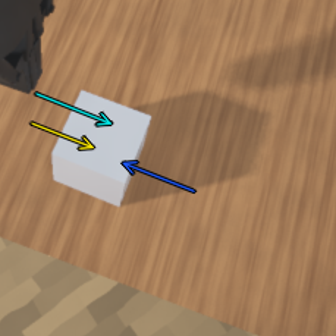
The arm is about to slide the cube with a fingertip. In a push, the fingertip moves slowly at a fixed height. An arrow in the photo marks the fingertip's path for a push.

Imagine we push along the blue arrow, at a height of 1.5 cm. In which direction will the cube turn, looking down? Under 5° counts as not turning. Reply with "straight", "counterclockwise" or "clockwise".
straight
